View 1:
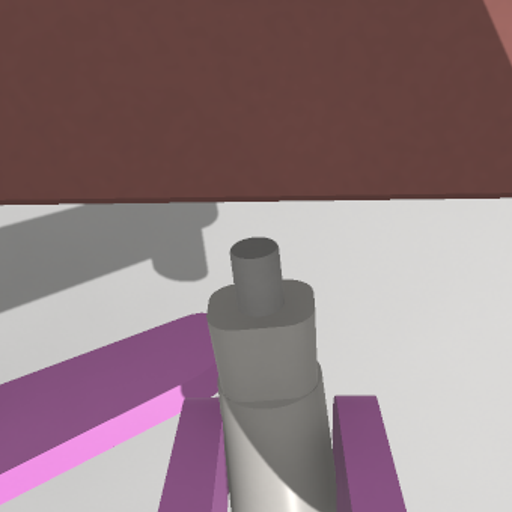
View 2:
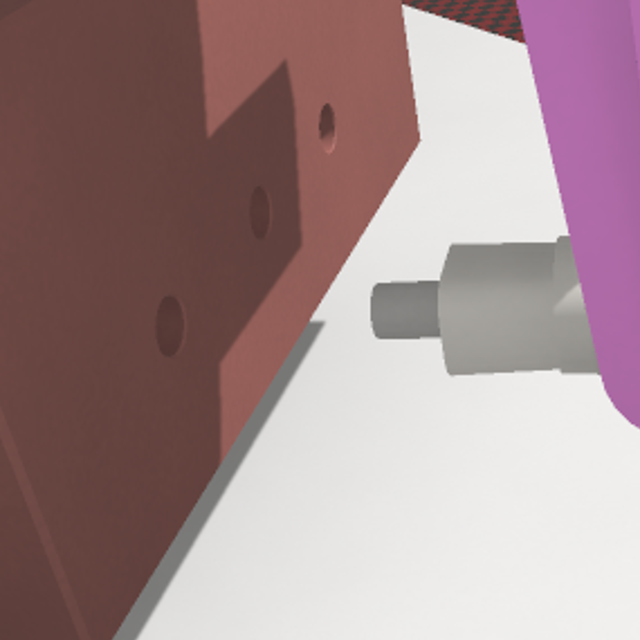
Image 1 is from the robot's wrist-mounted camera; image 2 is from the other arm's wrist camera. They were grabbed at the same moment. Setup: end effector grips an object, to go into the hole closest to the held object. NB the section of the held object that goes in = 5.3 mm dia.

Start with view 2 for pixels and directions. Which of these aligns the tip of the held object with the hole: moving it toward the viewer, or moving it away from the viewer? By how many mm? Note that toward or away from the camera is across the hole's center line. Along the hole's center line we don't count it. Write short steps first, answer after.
View 2: tip at [377, 311], hole at [171, 326]
View 1: tip at [254, 247], hole at [215, 58]
Let g be the gap along the axis, d the offset away from view 2's camera, and s the offset downward in view 2
s ≈ -1.8 mm
In view 2 it looks 19.3 mm out along the axis: 0.88 g + 0.48 d = 19.3
In view 1 it looks 3.1 mm across the axis (right is positive): 0.89 d - 0.46 s = 3.1
Solving: g = 20.5 mm, d = 2.6 mm
So: 2.6 mm toward

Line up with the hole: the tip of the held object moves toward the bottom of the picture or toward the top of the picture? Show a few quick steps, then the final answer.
Tip at [377, 311], hole at [171, 326]
Gap along the axis ≈ 20.5 mm
Pushed straight in, it lands at [184, 308]
Its miss has a component of 17.8 px toward the top of the picture
Scale that way ≈ 9.94 px/mm
Offset = 17.8 / 9.94 = 1.8 mm
So: down

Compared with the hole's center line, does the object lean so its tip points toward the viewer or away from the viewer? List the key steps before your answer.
Tip at [377, 311]
10 mm back along its center line: [483, 307]
If it were straight, that would be at [482, 312]
The difference has a component of 1.7 px away from the viewer
At about 2.49 px/mm, that's 1.7 / 2.49 = 0.7 mm
Its rear end leans asin(0.7 / 10) = 4° that way, so its tip points toward the viewer
So: toward

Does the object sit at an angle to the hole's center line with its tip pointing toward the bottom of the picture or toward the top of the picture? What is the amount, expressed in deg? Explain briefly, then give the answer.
Tip at [377, 311]
10 mm back along its center line: [483, 307]
If it were straight, that would be at [482, 312]
The difference has a component of 5.1 px toward the top of the picture
At about 10.96 px/mm, that's 5.1 / 10.96 = 0.5 mm
Its rear end leans asin(0.5 / 10) = 3° that way, so its tip points toward the bottom of the picture
So: 3° down
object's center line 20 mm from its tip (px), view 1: [272, 396]
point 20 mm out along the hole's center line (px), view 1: [224, 243]
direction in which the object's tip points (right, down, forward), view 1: [-0.10, -0.89, -0.45]
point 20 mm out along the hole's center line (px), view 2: [362, 330]
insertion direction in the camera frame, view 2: [-0.92, -0.03, 0.39]
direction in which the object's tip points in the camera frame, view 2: [-0.94, 0.02, 0.33]
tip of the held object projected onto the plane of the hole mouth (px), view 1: [248, 58]

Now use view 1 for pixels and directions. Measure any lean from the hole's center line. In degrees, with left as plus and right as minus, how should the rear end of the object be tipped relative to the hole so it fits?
+5°
